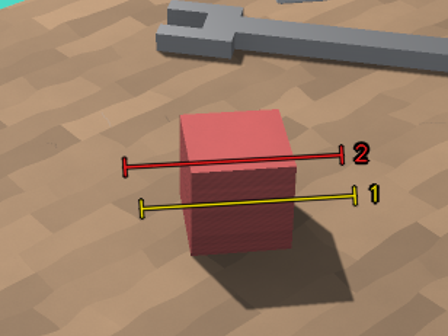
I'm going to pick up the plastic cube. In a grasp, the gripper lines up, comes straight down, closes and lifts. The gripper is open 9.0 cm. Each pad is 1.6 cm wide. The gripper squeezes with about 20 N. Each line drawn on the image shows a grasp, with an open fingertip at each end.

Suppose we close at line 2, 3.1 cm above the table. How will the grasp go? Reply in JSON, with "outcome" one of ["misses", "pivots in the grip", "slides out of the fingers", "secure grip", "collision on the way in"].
{"outcome": "secure grip"}
